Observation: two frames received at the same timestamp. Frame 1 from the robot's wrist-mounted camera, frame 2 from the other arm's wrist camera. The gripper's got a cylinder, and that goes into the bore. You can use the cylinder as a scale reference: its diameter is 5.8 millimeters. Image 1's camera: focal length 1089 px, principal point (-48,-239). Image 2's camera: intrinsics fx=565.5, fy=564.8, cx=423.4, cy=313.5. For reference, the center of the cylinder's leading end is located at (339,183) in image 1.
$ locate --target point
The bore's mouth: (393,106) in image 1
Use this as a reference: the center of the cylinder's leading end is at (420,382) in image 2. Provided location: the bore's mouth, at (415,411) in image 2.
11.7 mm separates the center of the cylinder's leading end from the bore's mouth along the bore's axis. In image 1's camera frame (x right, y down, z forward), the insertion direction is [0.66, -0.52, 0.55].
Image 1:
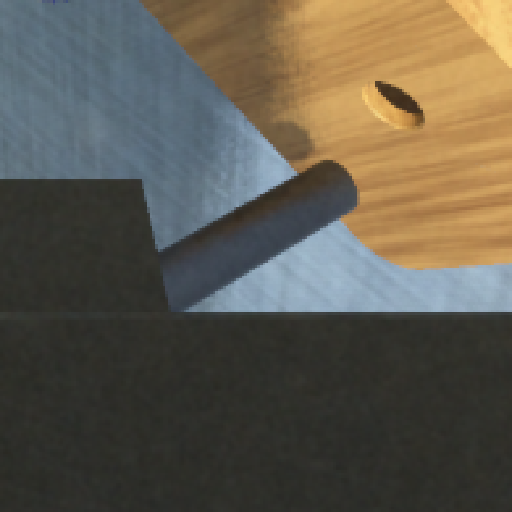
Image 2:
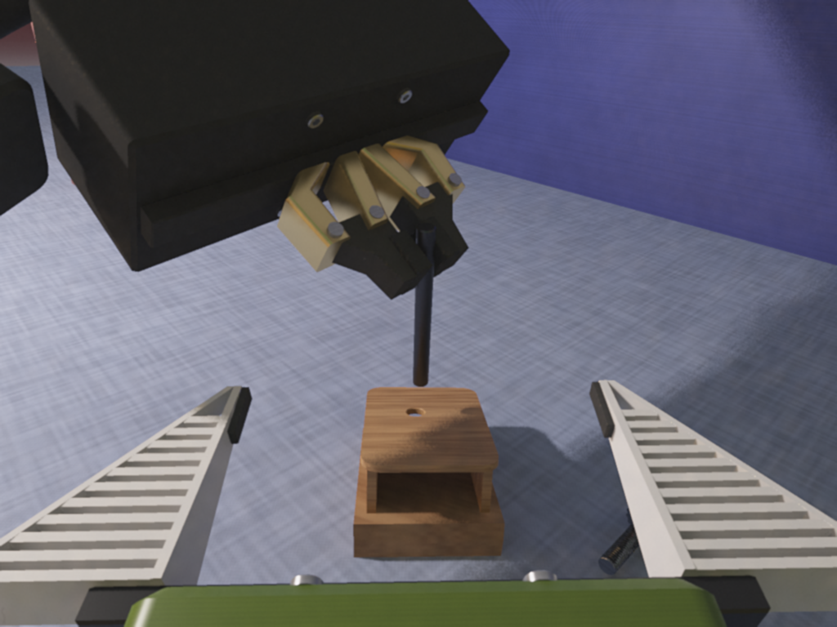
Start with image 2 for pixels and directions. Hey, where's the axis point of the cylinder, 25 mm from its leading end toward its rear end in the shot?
(422,329)
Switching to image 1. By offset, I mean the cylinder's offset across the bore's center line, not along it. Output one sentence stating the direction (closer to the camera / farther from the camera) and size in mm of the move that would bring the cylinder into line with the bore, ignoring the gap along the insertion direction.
Move it 1.5 mm closer to the camera.
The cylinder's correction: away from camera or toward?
Toward the camera.
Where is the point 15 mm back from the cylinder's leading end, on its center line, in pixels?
(241,240)
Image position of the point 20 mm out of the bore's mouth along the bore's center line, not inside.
(310,238)
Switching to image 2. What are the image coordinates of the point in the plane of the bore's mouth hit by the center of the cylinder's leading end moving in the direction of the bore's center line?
(419,411)
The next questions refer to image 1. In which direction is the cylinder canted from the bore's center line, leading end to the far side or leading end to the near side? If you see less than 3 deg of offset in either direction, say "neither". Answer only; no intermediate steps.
Far side
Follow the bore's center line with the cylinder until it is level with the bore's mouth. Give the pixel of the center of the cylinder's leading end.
(386,110)
